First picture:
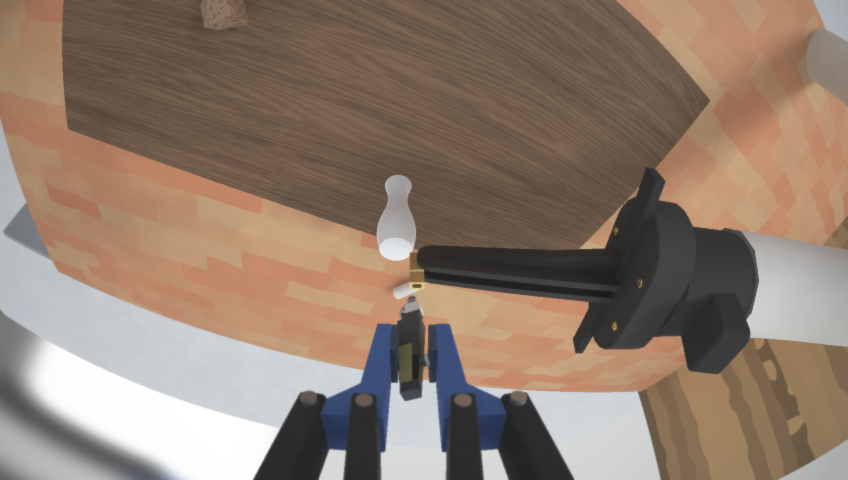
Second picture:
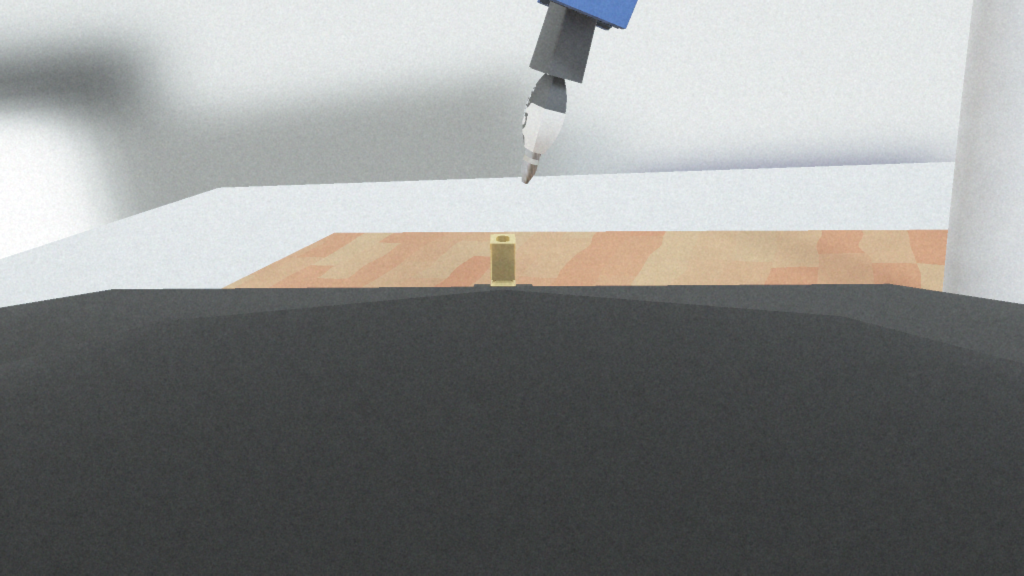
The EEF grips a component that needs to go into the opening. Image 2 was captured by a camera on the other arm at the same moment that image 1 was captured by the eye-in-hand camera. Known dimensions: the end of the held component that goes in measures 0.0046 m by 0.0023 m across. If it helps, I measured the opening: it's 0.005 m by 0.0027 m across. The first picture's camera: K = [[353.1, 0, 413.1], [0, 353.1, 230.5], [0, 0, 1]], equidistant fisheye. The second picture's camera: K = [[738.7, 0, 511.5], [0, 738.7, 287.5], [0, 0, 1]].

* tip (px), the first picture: [411, 296]
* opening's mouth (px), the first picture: [416, 286]
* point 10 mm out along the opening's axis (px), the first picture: [417, 301]
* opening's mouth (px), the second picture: [502, 238]
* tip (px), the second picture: [524, 182]
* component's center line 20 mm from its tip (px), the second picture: [552, 85]
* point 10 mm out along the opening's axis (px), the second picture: [502, 190]
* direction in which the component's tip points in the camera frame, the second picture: [-0.27, 0.91, 0.31]
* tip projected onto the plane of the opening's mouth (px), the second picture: [524, 235]
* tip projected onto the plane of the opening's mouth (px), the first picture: [411, 279]

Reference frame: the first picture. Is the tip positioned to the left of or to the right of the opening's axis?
left

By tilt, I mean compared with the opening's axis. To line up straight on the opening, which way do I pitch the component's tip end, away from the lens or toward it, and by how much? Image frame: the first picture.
Toward the lens, 15.5°

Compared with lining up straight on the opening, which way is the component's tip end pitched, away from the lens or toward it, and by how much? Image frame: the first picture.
Away from the lens, 15.5°

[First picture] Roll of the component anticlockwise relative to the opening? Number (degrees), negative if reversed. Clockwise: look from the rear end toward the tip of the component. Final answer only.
20.4

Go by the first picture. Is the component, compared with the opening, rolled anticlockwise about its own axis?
yes

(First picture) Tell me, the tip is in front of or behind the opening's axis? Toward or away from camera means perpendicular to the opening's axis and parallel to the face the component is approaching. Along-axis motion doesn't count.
in front

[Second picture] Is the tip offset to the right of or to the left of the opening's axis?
right

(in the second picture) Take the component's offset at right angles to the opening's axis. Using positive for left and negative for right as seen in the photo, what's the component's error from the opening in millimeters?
-5 mm

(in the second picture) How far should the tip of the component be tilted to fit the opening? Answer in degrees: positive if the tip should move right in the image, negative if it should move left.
+15.5°

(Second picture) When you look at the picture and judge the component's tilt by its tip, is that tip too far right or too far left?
The tip is too far left.

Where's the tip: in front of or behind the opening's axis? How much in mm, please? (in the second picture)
behind, 3 mm

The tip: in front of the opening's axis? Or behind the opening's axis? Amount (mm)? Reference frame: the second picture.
behind, 3 mm
